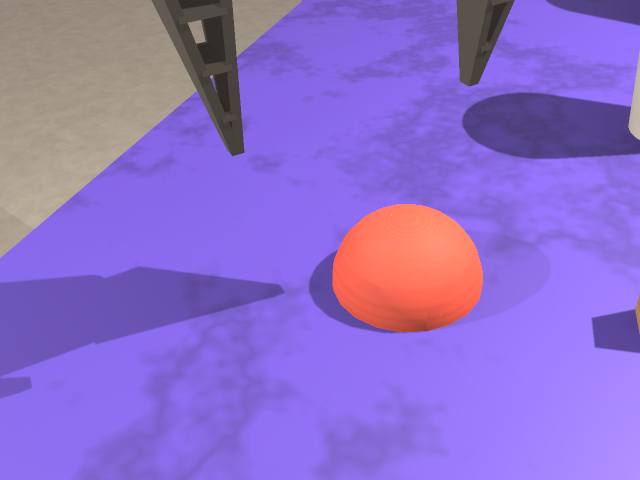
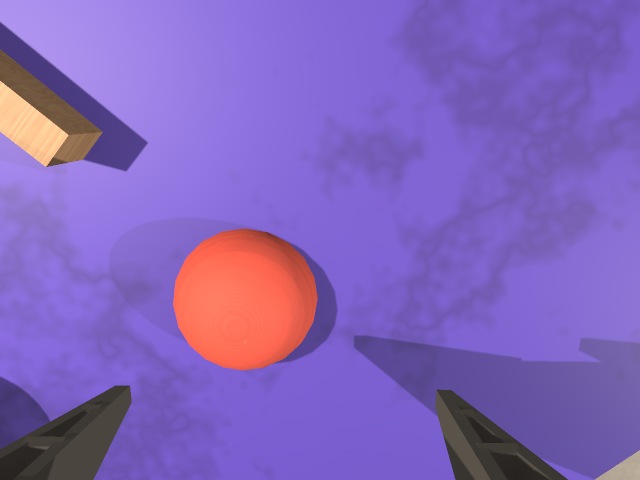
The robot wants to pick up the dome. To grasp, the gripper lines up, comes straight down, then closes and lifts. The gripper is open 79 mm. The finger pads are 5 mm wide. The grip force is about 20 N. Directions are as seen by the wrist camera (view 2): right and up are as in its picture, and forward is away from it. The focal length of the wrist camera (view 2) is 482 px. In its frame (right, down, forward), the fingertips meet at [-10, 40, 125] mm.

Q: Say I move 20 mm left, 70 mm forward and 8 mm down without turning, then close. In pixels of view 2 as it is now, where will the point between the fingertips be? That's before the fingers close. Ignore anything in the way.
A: [247, 358]

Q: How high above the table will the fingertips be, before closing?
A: 16 mm

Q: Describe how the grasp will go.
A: It slips out as the fingers close.

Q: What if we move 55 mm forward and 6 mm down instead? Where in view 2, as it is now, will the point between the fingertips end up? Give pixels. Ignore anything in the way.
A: [294, 364]
